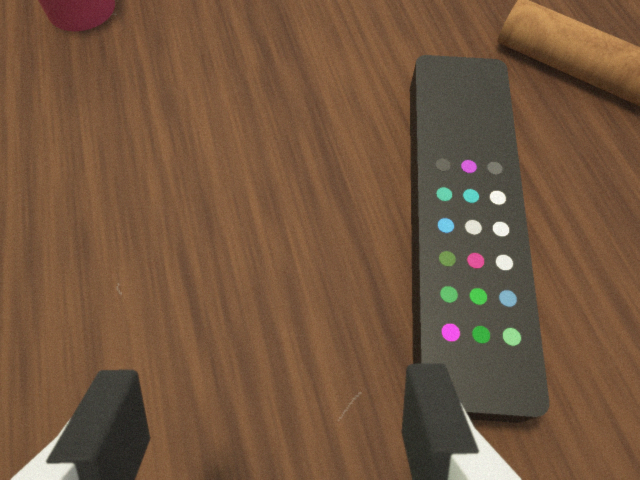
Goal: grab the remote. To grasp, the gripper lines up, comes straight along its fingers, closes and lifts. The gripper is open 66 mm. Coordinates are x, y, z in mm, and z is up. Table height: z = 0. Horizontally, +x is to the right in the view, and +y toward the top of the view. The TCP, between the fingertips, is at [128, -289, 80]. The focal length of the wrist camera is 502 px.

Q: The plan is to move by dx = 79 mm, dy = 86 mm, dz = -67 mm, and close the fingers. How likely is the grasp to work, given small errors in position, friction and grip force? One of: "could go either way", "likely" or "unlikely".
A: likely

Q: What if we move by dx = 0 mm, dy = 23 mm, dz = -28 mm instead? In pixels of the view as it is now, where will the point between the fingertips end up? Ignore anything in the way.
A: [283, 341]

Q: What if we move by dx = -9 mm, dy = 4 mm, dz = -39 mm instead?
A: [257, 407]

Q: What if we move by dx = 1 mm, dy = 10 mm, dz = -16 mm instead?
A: [282, 376]

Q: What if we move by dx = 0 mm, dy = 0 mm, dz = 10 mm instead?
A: [271, 396]
